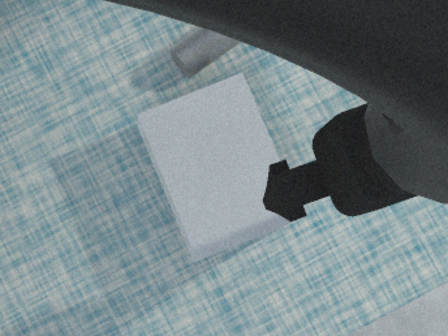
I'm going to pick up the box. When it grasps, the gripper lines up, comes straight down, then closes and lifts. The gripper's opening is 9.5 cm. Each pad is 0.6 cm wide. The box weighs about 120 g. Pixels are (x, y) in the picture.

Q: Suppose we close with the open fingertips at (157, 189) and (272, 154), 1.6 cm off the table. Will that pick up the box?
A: Yes.
